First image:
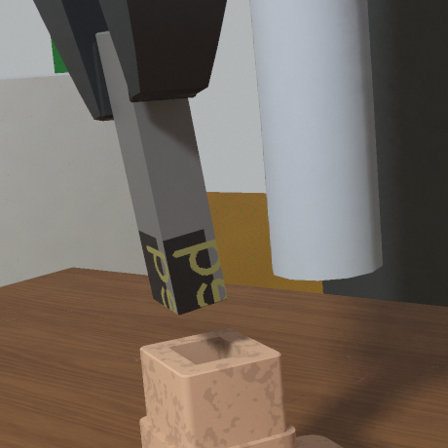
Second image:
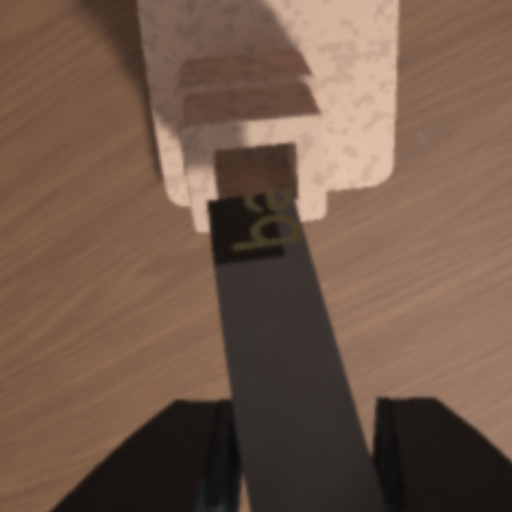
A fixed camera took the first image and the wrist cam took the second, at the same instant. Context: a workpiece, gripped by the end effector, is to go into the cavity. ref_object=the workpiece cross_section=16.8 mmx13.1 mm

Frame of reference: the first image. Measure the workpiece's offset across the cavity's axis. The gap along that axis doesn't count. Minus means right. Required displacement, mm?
-3.5 mm

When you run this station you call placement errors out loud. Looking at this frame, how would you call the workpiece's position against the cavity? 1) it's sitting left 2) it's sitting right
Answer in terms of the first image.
1

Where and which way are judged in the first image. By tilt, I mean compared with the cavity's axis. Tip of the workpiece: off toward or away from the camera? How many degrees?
Away, 5°

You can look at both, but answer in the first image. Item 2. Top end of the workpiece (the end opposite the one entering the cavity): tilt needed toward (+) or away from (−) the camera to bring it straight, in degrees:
-5°

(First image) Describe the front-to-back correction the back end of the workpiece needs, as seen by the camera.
Leaning away from the camera

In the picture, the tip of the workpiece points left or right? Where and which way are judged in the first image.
right

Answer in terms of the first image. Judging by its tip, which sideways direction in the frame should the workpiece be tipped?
Left

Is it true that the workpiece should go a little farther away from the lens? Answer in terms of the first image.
No

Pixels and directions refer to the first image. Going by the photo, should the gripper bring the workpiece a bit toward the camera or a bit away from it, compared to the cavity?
A bit toward the camera, 1.1 mm.
